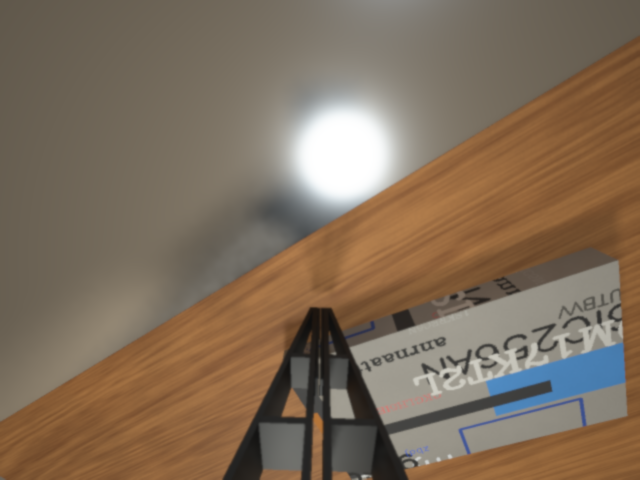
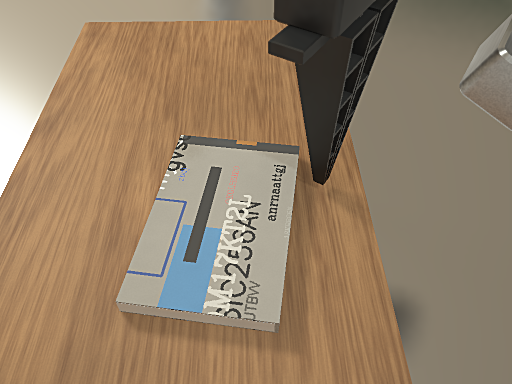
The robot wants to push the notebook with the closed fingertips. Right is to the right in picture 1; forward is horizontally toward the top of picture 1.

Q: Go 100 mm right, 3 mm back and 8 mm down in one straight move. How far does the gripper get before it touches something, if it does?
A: About 24 mm
